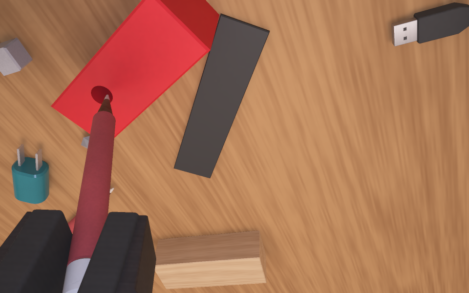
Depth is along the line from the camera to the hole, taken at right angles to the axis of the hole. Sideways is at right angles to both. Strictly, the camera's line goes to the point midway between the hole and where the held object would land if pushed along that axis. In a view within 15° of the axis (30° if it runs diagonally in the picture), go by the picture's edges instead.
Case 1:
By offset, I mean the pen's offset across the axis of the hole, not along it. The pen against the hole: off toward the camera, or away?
toward the camera

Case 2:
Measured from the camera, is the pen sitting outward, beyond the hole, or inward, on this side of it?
Inward

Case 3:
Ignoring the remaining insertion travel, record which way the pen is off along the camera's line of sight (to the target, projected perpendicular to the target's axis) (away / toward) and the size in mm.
Toward, 4.4 mm

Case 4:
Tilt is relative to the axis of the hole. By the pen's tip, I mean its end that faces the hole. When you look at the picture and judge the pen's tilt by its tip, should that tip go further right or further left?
The tip should go further right.

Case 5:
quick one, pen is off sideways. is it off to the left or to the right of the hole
to the right

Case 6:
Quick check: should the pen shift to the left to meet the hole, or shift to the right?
It should shift to the left.
